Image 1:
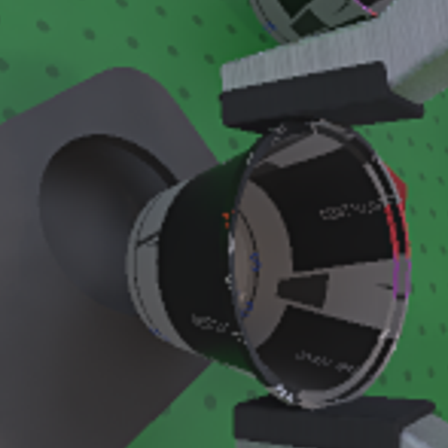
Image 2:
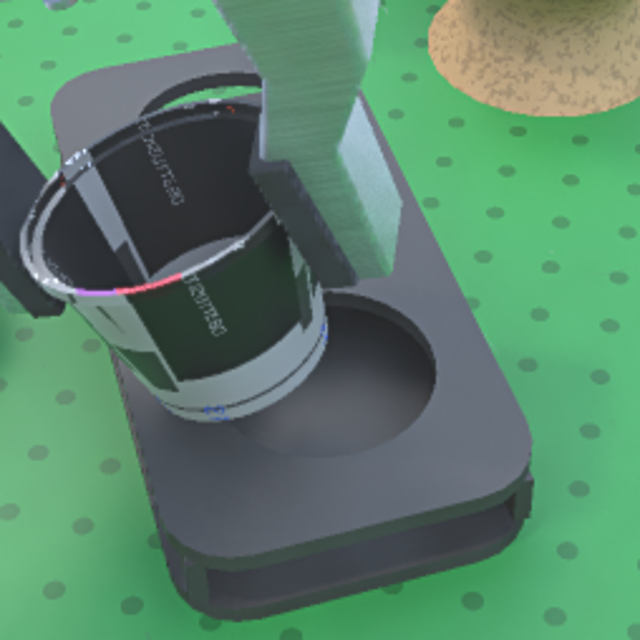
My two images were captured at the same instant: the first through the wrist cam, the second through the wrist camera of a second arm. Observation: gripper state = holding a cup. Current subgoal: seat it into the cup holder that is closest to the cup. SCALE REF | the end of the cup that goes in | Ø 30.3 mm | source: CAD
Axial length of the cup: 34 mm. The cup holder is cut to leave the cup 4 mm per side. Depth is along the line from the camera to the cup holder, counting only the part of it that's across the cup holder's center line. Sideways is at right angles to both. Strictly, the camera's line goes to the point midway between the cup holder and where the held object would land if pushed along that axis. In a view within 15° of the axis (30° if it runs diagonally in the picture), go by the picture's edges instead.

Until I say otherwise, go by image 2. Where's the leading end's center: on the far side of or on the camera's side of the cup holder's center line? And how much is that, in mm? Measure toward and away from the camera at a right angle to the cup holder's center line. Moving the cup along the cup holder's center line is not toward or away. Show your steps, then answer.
Image 2: leading end at (239, 352), cup holder at (323, 370)
Image 1: leading end at (191, 266), cup holder at (124, 221)
Let g be the gap along the axis, d the offset away from image 2's camera, and s the offset to the right in image 2
s ≈ -13.7 mm
In image 2 it looks 3.5 mm out along the axis: 0.68 g + 0.73 d + 0.03 s = 3.5
In image 1 it looks 5.8 mm out along the axis: 0.66 g - 0.74 d + 0.14 s = 5.8
Solving: g = 8.7 mm, d = -2.7 mm
Final answer: 2.7 mm to the camera's side
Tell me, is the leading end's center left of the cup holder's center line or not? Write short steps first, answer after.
Leading end at (239, 352), cup holder at (323, 370)
Gap along the axis ≈ 8.6 mm
Pushed straight in, it lands at (243, 388)
Its miss has a component of 81.4 px left
Scale that way ≈ 5.96 px/mm
Offset = 81.4 / 5.96 = 13.7 mm
Final answer: Yes
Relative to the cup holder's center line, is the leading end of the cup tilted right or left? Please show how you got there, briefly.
Leading end at (239, 352)
30 mm back along its center line: (170, 212)
If it were straight, that would be at (225, 213)
The difference has a component of 56.2 px left
At about 6.67 px/mm, that's 56.2 / 6.67 = 8.4 mm
Its tail end leans asin(8.4 / 30) = 16° that way, so its leading end points right
Final answer: Right
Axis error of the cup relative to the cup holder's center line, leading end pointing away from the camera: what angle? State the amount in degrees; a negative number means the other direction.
-5
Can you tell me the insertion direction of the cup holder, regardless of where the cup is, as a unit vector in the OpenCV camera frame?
[0.01, 0.69, 0.72]
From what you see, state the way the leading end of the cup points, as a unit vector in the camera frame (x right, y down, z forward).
[0.30, 0.70, 0.65]
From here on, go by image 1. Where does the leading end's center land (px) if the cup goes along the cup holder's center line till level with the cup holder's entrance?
(164, 280)
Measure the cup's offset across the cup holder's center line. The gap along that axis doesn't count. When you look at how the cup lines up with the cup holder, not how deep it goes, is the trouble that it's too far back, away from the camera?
Yes
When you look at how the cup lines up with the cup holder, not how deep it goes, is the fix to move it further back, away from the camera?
No
